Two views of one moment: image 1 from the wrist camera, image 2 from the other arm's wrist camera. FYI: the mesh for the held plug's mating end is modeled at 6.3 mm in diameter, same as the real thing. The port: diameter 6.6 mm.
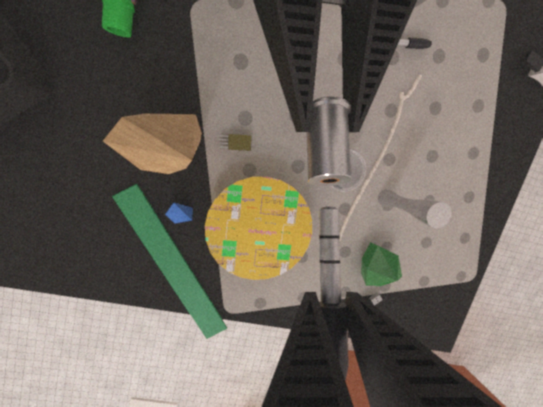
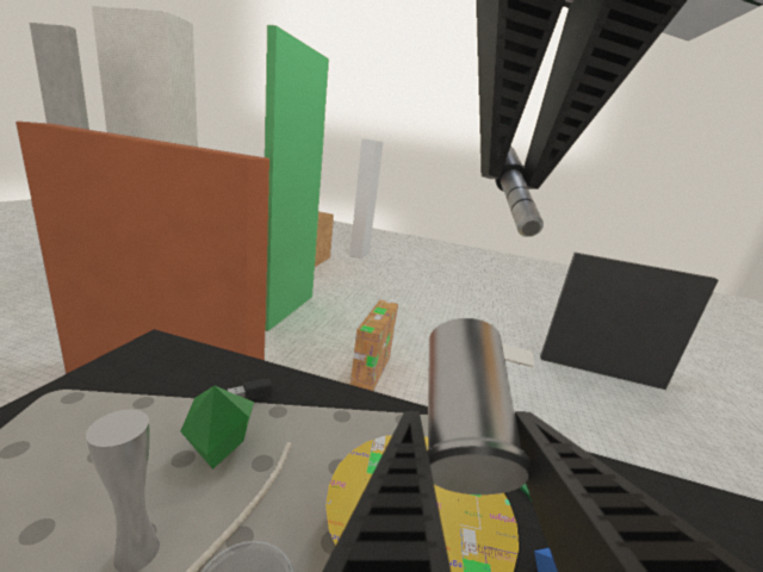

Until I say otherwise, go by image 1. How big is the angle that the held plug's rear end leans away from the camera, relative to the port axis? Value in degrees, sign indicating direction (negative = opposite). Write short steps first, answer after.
If it were straight, the held plug would be seen about 81° from end-on
It's seen about 84° from end-on
Its rear end leans 84 - 81 = 3° away from the camera, so its tip points towards the camera
=> 3
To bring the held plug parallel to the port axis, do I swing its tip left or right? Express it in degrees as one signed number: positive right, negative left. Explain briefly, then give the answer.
Tip at (328, 207)
30 mm back along its center line: (330, 304)
If it were straight, that would be at (333, 305)
The difference has a component of 2.6 px left
At about 3.37 px/mm, that's 2.6 / 3.37 = 0.8 mm
Its rear end leans asin(0.8 / 30) = 2° that way, so its tip points right
=> -2
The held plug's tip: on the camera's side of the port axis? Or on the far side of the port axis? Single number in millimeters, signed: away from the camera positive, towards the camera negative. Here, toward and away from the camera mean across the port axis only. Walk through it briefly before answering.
Image 1: tip at (328, 207), port at (329, 180)
Image 2: tip at (531, 228), port at (464, 341)
Let g be the gap along the axis, d the offset away from image 1's camera, and s the offset to the right in image 1
s ≈ -0.9 mm
In image 1 it looks 8.5 mm out along the axis: 0.97 g + 0.25 d = 8.5
In image 2 it looks 26.7 mm out along the axis: 0.77 g - 0.5 d + 0.39 s = 26.7
Solving: g = 16.3 mm, d = -29.1 mm
=> -29.1
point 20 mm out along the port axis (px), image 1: (332, 226)
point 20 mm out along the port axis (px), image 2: (459, 289)
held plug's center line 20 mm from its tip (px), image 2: (516, 192)
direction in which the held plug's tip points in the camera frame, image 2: [-0.10, 0.63, -0.77]
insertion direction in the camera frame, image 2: [-0.10, 0.67, -0.73]
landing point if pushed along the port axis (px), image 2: (546, 270)
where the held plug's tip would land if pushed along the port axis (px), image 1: (326, 159)
